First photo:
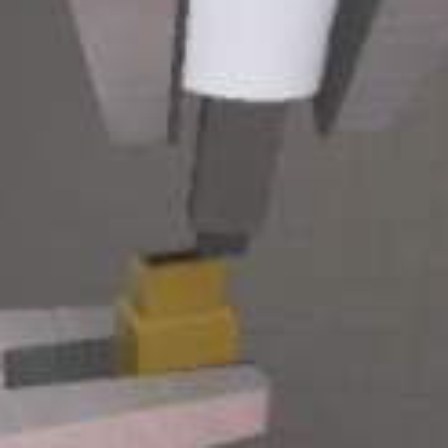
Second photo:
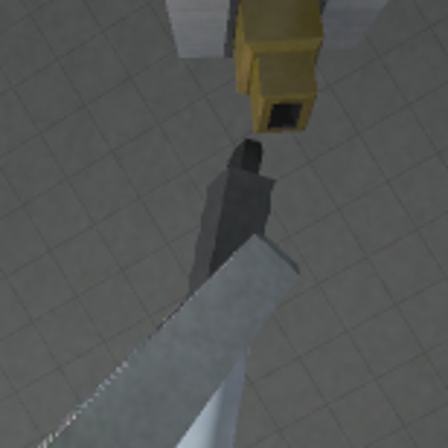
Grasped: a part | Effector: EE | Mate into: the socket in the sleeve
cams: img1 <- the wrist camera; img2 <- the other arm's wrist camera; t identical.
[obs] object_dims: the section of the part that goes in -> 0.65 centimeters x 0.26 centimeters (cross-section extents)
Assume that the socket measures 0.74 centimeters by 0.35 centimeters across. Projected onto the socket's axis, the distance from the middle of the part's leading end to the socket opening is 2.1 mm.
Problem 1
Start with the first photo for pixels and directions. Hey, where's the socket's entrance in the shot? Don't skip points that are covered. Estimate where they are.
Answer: (174, 257)
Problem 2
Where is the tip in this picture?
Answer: (219, 252)
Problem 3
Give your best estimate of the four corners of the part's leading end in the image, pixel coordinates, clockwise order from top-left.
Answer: (199, 246), (237, 248), (239, 257), (200, 256)
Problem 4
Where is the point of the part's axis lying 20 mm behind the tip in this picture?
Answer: (240, 118)
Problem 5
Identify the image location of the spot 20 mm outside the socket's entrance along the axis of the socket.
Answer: (175, 112)
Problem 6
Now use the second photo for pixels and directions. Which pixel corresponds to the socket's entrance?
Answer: (284, 116)
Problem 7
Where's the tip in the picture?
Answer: (247, 146)
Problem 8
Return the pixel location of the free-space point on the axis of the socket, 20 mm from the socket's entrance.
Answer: (303, 262)
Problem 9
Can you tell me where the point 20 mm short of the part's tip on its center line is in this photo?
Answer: (220, 287)
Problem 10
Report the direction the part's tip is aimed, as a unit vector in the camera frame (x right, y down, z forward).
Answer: [0.21, -0.90, 0.38]
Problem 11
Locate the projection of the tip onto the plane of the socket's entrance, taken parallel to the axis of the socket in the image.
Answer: (245, 132)
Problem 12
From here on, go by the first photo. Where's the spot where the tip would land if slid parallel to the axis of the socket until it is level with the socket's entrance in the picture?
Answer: (219, 266)
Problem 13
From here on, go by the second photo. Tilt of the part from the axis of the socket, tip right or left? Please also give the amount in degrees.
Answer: 15° right
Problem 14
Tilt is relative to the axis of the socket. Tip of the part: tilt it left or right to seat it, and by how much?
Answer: Left by 15°
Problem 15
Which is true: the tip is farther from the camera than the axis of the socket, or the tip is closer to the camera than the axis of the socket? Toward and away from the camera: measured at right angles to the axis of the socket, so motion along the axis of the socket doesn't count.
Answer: farther
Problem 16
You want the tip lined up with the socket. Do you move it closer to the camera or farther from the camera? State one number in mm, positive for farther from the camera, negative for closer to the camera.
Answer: -3.7
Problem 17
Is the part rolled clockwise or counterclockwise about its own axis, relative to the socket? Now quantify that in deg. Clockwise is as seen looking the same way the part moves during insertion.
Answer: 16° clockwise
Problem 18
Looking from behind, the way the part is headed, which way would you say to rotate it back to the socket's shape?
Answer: Counterclockwise.
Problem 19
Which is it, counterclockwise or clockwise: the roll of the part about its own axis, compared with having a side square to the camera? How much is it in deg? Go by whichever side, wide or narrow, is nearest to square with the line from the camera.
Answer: Can't tell exactly from this view: probably between 40° clockwise and 11° clockwise. A closer look or another angle would help.
